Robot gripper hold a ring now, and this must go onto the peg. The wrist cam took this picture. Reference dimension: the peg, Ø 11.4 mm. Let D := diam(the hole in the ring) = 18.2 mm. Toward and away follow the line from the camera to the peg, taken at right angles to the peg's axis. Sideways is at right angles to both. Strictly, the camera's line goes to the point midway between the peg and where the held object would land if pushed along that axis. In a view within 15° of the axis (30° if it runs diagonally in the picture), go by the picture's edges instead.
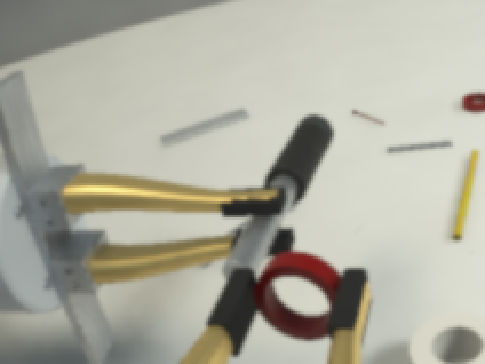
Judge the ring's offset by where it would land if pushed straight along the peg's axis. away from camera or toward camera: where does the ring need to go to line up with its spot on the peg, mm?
away from camera, 29.5 mm

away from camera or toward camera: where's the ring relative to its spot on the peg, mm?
toward camera, 29.5 mm

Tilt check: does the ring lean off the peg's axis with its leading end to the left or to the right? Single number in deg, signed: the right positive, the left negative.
4

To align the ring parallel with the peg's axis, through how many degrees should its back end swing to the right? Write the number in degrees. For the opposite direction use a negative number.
4
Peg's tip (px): (237, 275)
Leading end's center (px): (304, 288)
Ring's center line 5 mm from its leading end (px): (299, 300)
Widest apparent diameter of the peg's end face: 30 px
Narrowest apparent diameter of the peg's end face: 22 px
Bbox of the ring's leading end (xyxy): [262, 250, 348, 324]
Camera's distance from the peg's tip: 21.1 cm
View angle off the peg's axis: 42°
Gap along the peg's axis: 25.6 mm
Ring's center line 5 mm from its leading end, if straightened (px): (300, 300)
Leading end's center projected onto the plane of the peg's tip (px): (323, 237)
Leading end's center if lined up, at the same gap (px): (212, 326)
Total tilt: 4°
